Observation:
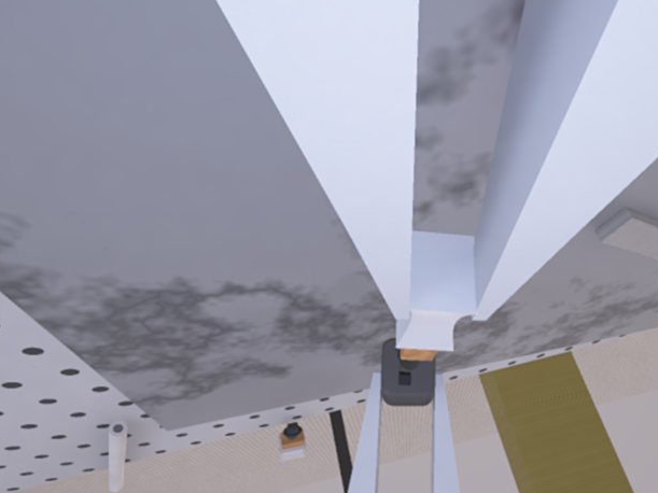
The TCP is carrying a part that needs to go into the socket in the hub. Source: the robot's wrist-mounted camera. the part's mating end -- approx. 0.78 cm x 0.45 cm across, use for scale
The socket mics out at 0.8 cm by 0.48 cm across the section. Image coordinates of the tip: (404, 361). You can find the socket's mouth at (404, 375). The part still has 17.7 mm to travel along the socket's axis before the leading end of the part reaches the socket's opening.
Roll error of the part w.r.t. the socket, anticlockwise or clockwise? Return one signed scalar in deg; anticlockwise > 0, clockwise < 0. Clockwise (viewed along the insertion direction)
0.0

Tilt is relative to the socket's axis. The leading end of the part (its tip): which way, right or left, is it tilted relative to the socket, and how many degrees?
Left, 7.3°

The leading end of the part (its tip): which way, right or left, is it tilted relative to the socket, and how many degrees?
Left, 7.3°

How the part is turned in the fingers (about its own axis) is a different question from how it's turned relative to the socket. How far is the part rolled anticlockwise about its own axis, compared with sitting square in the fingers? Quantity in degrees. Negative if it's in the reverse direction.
0.0

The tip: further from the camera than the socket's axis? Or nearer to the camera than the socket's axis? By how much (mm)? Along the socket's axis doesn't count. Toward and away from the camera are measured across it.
0.0 mm

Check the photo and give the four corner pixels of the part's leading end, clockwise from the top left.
(398, 351), (411, 351), (410, 372), (398, 371)

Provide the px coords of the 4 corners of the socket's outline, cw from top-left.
(399, 365), (410, 365), (410, 385), (398, 384)

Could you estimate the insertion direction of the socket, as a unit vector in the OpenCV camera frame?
[-0.03, 0.40, 0.92]

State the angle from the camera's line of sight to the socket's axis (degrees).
16.2°

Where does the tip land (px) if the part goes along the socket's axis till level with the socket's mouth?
(404, 375)
